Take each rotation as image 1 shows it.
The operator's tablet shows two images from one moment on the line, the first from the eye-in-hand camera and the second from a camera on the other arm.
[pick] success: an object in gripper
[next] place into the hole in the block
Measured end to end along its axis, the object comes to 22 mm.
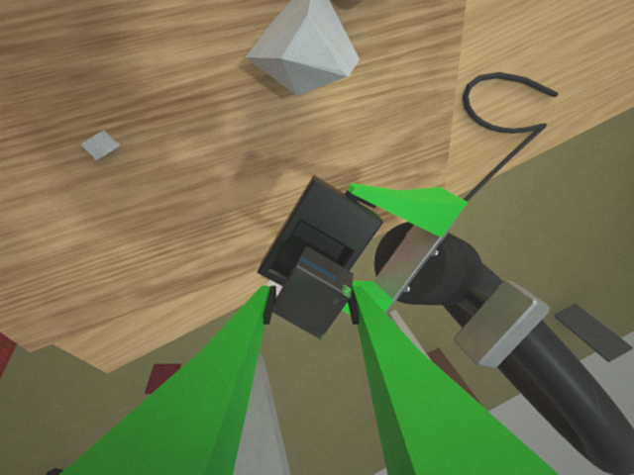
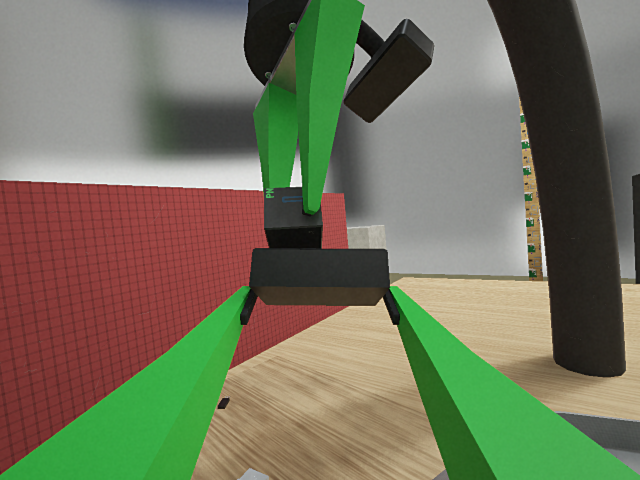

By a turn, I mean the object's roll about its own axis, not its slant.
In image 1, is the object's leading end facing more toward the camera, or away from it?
away
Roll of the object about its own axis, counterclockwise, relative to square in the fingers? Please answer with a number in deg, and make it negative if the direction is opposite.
-29
